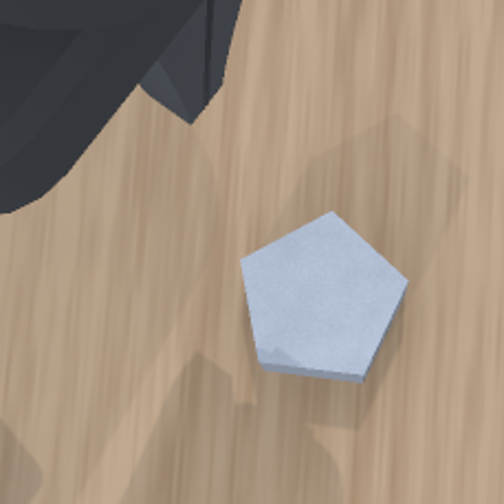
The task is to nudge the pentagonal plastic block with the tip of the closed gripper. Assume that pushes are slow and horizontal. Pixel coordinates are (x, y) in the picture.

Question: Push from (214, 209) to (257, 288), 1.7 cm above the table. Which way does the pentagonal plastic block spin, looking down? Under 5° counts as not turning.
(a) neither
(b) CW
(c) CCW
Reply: c
